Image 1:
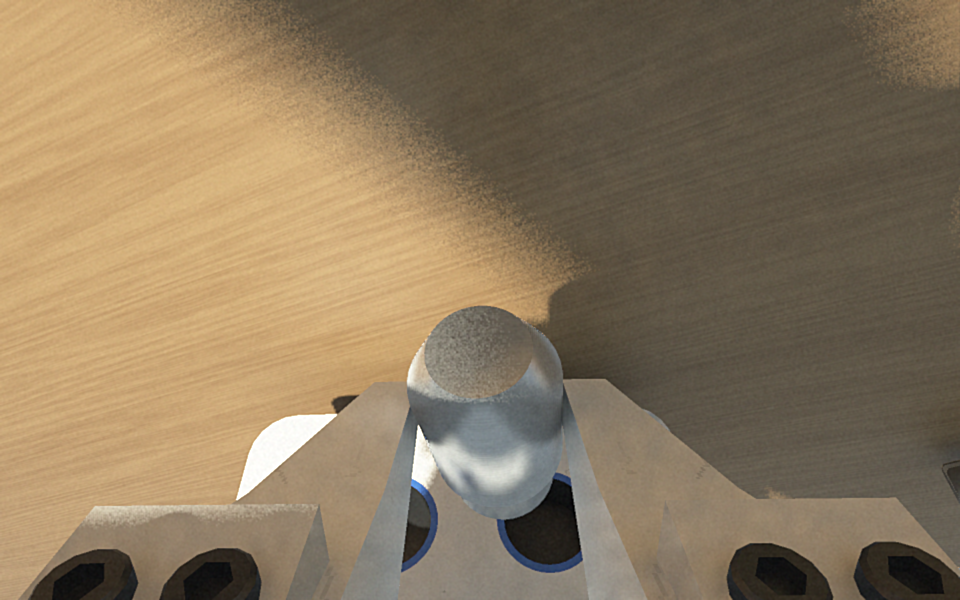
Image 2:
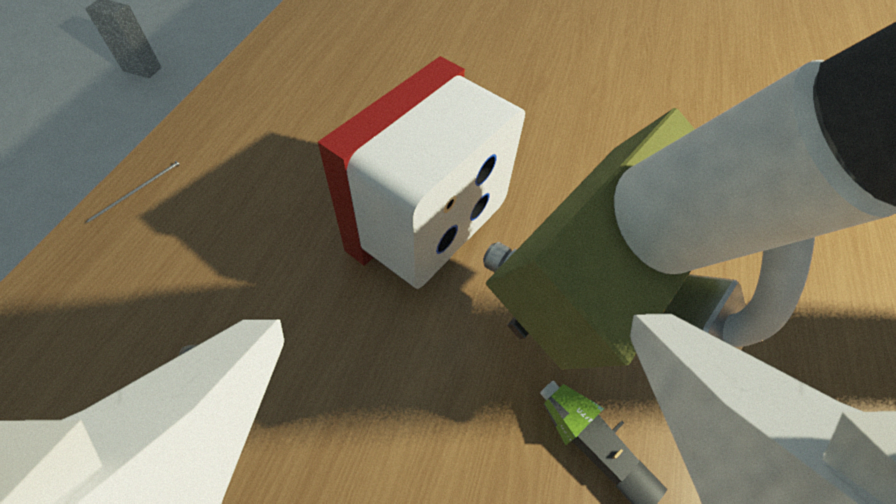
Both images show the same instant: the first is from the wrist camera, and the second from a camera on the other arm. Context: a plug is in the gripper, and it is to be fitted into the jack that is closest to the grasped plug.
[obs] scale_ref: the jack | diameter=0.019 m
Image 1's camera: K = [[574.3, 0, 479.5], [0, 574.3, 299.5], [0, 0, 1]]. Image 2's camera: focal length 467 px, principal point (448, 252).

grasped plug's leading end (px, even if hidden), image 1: (504, 473)
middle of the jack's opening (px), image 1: (547, 519)
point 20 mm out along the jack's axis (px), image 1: (550, 482)
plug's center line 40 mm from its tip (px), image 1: (480, 360)
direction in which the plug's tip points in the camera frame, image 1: [0.11, 0.61, 0.79]
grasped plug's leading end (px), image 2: (488, 252)
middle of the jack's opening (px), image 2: (447, 239)
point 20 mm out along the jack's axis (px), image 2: (472, 256)
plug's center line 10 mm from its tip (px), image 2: (502, 260)
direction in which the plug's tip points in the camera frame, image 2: [-0.81, -0.48, 0.33]
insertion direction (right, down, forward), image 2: [-0.78, -0.54, 0.32]
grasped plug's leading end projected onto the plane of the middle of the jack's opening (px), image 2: (455, 230)
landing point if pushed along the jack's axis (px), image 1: (506, 521)
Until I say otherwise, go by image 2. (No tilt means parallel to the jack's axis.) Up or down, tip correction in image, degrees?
Up 4°
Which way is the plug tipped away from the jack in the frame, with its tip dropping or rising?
dropping
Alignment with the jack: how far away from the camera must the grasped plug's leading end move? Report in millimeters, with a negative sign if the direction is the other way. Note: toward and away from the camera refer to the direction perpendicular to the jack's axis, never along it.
-4.2
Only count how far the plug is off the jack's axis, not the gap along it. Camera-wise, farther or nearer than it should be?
Farther
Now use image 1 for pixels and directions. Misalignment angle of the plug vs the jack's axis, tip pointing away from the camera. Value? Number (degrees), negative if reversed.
3
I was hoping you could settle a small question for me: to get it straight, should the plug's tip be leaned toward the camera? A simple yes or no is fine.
Yes
